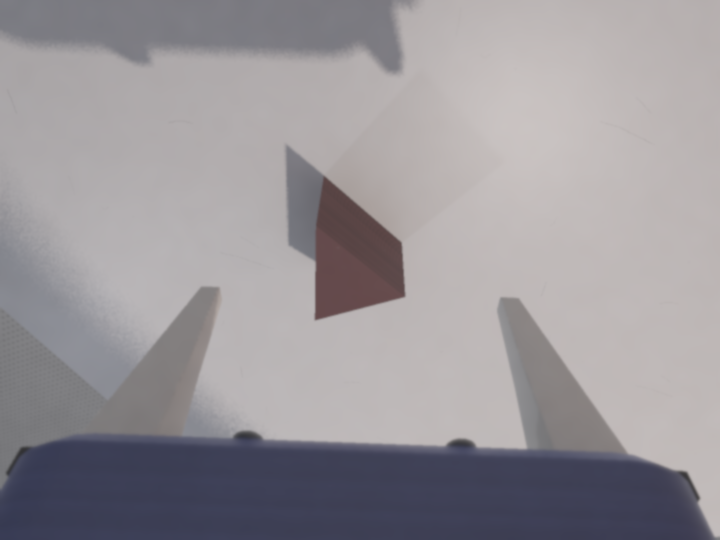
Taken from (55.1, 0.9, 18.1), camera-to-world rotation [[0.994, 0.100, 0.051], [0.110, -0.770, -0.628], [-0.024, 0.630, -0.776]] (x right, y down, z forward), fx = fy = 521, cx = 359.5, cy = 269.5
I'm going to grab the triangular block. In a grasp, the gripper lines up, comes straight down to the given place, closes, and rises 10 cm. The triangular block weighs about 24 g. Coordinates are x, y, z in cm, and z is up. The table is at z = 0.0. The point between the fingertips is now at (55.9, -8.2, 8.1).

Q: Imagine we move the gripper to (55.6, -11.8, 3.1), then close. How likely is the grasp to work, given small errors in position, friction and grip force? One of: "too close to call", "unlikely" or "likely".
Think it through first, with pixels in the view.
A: Open fingertips: (249, 273) and (439, 280)
Their height above the table: 3.1 cm
Way in: clear.
The fingers overlap it by 0.4 cm from their tips.
Width at the pads: 2.8 cm
Once gripped, the pads press on it about 25° from head-on.
Weight: about 24 g
Center of mass: (347, 254), 0.3 cm horizontally from the middle of where it's gripped
The pads can hold that.
Answer: likely
